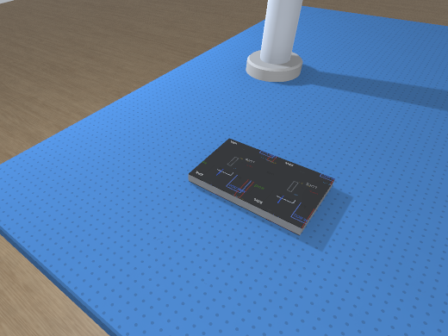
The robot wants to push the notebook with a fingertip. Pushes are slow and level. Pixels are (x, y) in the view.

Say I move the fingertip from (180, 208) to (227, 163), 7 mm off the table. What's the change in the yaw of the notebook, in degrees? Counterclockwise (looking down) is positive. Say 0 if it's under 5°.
-29
